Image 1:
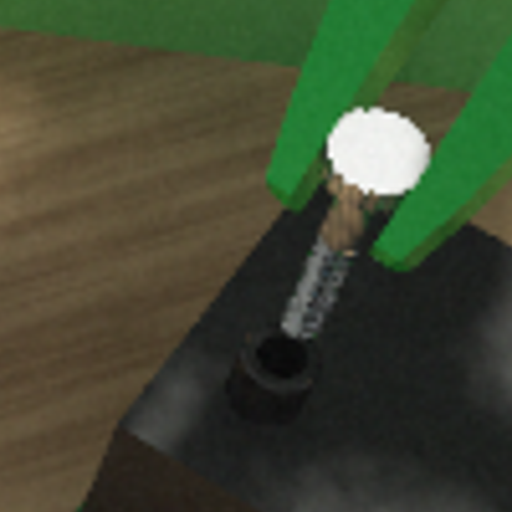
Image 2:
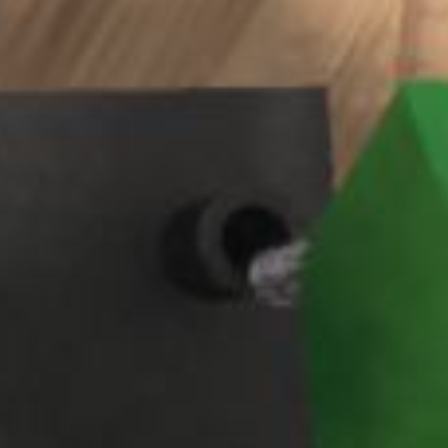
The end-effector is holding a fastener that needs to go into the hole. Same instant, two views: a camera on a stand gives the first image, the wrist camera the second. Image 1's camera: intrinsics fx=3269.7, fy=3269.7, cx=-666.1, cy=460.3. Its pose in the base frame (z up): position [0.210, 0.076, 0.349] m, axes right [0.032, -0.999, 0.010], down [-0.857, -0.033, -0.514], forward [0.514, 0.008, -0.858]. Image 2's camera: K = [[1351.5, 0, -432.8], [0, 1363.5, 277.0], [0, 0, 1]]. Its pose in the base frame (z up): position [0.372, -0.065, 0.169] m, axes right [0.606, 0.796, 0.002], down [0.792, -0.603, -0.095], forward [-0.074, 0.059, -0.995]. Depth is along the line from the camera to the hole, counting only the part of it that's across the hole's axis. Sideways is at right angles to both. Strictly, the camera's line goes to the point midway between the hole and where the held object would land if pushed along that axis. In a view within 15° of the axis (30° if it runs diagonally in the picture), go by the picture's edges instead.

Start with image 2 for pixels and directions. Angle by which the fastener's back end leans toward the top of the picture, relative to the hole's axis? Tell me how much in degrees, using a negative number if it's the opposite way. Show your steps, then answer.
Leading end at (276, 278)
10 mm back along its center line: (357, 257)
If it were straight, that would be at (357, 264)
The difference has a component of 6.9 px toward the top of the picture
At about 15.67 px/mm, that's 6.9 / 15.67 = 0.4 mm
Its back end leans asin(0.4 / 10) = 2° that way, so its leading end points toward the bottom of the picture
So: 2
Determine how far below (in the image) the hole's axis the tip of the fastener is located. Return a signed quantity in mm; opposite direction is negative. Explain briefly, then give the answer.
Leading end at (276, 278), hole at (255, 239)
Gap along the axis ≈ 2.1 mm
Pushed straight in, it lands at (261, 281)
Its miss has a component of 42.2 px toward the bottom of the picture
Scale that way ≈ 13.74 px/mm
Offset = 42.2 / 13.74 = 3.1 mm
So: 3.1
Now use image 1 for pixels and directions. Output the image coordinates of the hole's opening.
(282, 356)
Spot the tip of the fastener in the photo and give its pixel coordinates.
(300, 323)
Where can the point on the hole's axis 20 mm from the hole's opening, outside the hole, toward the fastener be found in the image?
(335, 244)
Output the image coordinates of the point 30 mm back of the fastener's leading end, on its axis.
(376, 157)
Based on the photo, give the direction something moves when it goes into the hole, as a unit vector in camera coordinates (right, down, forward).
[-0.01, 0.51, 0.86]
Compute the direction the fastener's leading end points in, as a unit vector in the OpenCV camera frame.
[0.02, 0.49, 0.87]
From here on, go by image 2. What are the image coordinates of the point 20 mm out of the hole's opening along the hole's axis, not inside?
(427, 198)
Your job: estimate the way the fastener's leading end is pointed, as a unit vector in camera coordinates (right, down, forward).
[-0.01, 0.14, 0.99]
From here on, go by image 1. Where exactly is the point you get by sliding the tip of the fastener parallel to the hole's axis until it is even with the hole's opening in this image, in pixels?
(294, 335)
